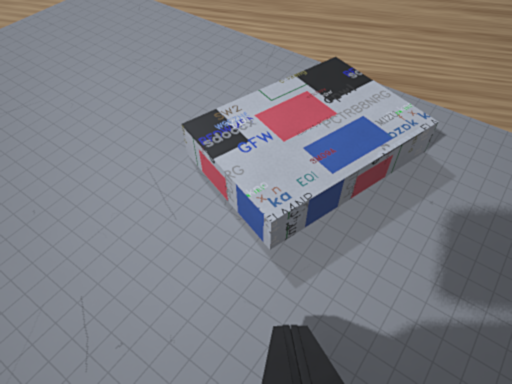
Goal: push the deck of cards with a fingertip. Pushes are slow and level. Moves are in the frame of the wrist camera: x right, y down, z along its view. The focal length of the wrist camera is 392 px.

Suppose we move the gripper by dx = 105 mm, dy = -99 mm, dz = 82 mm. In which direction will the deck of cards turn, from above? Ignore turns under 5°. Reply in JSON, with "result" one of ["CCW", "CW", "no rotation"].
{"result": "no rotation"}

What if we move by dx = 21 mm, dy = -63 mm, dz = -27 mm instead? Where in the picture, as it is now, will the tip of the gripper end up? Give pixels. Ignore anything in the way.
(389, 106)

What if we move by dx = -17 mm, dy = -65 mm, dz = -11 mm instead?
(232, 112)

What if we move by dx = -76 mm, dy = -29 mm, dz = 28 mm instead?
(81, 229)

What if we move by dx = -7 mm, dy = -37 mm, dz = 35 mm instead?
(263, 208)
